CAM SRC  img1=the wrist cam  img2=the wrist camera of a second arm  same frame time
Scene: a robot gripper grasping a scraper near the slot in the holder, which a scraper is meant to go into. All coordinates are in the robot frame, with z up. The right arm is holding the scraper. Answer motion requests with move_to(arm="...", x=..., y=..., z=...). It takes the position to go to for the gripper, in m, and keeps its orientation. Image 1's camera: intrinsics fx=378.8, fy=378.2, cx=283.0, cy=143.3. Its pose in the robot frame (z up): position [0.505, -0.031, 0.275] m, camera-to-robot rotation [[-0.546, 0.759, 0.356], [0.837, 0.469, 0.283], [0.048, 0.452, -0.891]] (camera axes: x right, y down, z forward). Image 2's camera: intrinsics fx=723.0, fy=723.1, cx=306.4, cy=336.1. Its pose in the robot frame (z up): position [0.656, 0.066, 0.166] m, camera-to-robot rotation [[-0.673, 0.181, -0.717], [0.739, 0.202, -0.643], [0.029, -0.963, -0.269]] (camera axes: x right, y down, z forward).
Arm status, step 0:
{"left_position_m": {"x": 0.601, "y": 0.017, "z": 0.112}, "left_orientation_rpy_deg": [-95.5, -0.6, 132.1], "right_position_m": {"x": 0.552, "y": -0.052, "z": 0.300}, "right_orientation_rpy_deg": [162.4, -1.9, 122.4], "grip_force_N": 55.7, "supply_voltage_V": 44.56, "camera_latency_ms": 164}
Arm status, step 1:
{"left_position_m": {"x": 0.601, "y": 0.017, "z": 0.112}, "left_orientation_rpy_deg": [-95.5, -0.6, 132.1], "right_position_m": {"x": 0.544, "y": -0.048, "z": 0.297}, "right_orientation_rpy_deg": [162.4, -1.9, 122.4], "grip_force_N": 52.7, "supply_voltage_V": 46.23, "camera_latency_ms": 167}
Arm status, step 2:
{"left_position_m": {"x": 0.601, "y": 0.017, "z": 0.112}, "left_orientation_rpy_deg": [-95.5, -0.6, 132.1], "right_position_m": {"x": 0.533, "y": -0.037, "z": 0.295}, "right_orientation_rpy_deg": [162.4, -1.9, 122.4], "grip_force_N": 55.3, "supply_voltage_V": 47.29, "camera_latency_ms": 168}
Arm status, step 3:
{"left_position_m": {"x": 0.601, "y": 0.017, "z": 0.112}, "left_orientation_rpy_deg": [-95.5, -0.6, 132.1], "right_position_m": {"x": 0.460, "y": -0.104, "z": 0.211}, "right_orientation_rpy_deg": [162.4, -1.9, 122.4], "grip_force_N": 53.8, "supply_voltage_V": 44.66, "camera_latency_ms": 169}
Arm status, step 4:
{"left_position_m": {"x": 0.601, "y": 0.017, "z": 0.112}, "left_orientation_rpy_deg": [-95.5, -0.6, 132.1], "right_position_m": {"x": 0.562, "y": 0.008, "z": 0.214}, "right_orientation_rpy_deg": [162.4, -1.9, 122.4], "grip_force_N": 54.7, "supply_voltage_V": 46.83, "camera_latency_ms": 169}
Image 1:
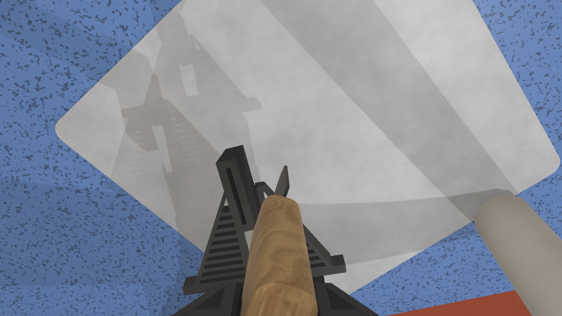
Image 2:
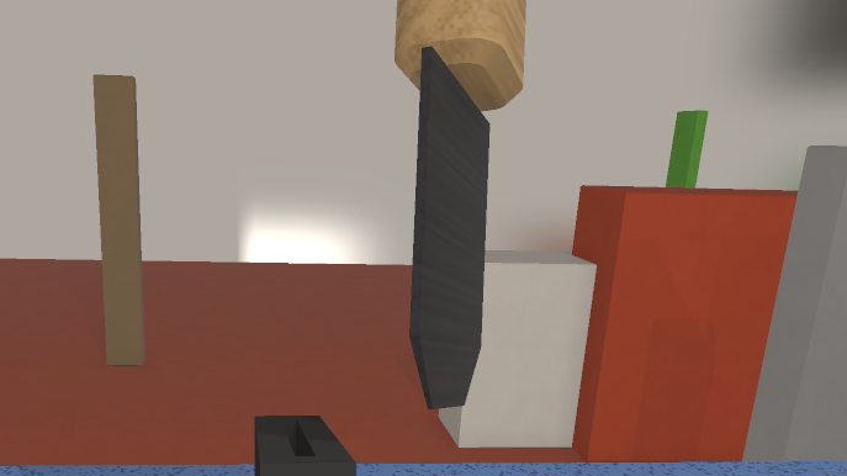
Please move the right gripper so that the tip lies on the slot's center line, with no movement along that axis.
move_to(arm="right", x=0.576, y=-0.005, z=0.214)
